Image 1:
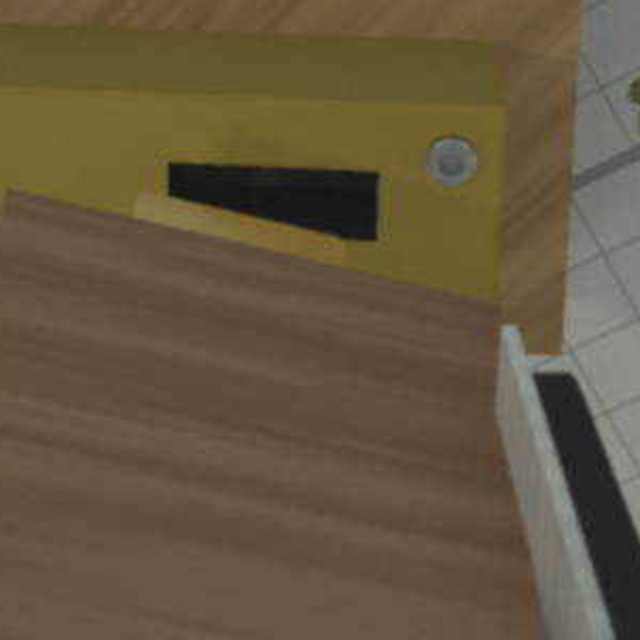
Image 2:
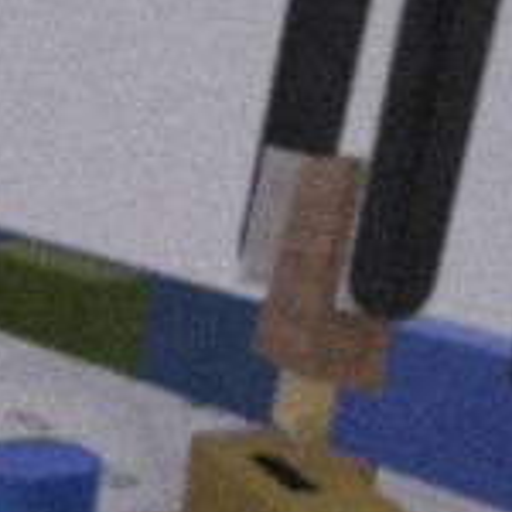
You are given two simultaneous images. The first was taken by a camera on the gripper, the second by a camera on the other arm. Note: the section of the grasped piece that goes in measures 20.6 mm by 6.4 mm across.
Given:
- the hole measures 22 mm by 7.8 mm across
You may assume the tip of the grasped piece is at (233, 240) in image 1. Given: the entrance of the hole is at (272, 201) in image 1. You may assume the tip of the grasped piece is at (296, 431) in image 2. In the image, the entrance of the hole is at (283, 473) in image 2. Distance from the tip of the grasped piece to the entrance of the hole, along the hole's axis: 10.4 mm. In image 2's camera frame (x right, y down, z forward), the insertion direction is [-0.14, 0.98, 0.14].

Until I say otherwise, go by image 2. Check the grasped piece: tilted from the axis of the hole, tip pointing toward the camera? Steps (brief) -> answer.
If it were straight, the grasped piece would be seen about 74° from end-on
It's seen about 82° from end-on
Its tail end leans 82 - 74 = 8° away from the camera, so its tip points toward the camera
Final answer: yes
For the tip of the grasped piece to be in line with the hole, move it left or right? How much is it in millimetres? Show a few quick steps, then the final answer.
Tip at (296, 431), hole at (283, 473)
Gap along the axis ≈ 10.4 mm
Pushed straight in, it lands at (289, 478)
Its miss has a component of 6.0 px right
Scale that way ≈ 4.75 px/mm
Offset = 6.0 / 4.75 = 1.3 mm
Final answer: 1.3 mm left
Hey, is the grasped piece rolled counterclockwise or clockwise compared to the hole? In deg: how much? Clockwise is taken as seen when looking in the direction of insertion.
15° clockwise
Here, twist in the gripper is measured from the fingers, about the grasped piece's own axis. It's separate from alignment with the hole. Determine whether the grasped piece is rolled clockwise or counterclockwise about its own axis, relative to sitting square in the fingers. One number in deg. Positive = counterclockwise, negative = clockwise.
-15
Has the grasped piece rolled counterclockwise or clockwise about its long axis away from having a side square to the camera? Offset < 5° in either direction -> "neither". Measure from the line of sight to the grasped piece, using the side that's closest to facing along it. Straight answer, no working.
counterclockwise
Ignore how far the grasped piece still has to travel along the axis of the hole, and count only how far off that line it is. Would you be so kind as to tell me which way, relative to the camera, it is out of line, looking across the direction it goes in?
Toward the camera
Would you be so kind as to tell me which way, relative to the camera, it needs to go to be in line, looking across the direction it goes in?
Away from the camera
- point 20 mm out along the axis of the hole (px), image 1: (255, 291)
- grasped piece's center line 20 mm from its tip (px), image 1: (233, 370)
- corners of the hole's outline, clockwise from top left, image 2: (245, 454), (276, 454), (325, 492), (291, 493)
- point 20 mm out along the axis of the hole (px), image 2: (298, 383)
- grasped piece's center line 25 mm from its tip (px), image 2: (321, 315)
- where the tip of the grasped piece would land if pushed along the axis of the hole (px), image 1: (243, 197)
